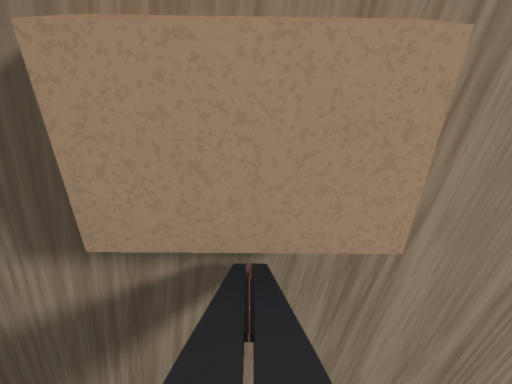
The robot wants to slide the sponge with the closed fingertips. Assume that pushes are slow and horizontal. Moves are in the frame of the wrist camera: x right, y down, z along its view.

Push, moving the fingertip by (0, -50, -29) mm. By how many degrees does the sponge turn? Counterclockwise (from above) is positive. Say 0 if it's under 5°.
0
